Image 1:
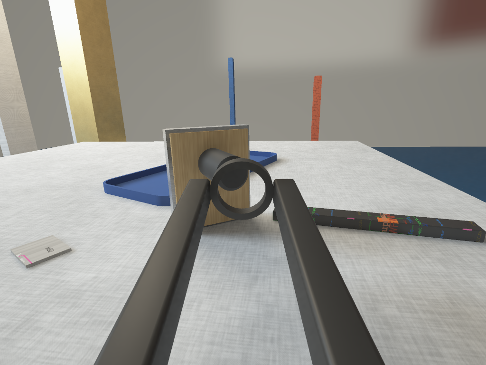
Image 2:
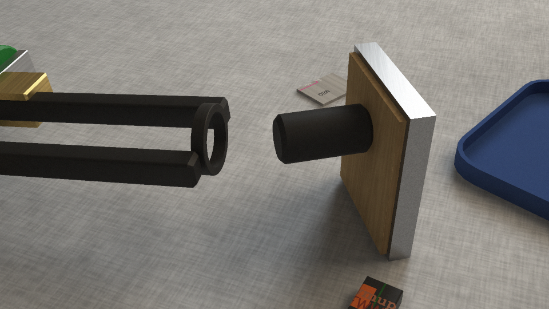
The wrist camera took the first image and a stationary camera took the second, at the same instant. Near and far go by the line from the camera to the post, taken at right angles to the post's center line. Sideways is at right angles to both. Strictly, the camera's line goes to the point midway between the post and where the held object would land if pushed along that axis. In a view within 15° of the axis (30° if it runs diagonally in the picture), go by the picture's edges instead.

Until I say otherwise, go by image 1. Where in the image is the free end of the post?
(234, 174)
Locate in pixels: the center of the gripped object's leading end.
(241, 187)
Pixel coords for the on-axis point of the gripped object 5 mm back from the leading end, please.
(241, 191)
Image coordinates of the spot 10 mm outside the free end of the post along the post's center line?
(241, 178)
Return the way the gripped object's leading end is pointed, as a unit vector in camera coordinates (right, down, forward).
[0.00, -0.37, 0.93]
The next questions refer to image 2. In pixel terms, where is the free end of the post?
(277, 139)
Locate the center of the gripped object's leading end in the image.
(216, 139)
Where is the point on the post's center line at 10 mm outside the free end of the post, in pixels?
(253, 143)
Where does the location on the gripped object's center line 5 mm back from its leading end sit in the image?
(205, 139)
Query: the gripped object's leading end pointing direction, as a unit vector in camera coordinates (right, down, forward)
[0.97, 0.05, -0.24]
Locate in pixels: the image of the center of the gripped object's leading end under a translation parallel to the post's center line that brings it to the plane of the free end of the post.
(273, 131)
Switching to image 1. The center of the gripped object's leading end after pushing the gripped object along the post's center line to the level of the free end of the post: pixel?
(223, 176)
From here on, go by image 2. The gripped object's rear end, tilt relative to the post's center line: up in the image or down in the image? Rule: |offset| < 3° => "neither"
Up
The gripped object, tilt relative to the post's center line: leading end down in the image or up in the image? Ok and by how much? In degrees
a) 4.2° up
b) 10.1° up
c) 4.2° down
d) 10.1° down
d
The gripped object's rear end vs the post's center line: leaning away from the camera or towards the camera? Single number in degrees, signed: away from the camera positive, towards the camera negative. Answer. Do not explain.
24.8
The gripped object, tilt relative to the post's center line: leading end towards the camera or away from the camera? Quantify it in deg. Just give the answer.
Towards, 24.8°
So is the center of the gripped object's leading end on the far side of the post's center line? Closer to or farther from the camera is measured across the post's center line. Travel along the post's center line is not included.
Yes
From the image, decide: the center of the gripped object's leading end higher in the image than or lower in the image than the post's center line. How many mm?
Higher, 3.6 mm
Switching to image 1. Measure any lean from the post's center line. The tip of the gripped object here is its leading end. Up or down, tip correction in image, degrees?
Down 19.2°
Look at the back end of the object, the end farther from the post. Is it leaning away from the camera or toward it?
Toward it
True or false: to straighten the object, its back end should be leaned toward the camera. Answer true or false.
false
